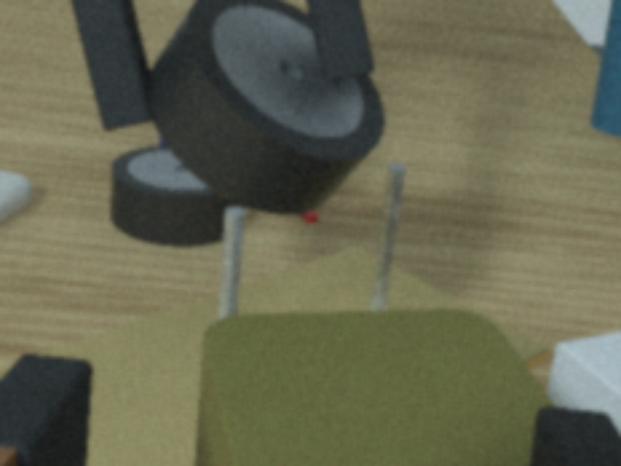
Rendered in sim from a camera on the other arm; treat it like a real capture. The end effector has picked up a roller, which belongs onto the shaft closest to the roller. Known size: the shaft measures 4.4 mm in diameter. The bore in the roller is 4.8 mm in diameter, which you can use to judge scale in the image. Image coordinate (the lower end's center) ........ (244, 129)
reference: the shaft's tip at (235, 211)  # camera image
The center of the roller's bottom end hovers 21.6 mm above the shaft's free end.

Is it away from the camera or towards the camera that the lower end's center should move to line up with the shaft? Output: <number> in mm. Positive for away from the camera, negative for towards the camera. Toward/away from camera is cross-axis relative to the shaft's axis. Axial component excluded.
7.7
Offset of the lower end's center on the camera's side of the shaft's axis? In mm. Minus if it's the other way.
7.7
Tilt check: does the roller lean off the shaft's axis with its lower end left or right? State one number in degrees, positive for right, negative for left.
-26
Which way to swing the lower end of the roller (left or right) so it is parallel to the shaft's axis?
Right
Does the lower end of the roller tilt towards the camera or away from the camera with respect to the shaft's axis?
Away
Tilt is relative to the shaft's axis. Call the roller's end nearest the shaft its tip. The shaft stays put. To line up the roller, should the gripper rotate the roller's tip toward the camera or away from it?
Rotate the tip 21° toward the camera.
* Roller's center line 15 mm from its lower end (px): (282, 80)
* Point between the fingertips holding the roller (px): (240, 98)
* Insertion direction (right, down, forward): [-0.10, 0.92, 0.37]
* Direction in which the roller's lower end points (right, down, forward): [-0.54, 0.62, 0.57]
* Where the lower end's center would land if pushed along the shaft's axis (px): (236, 226)
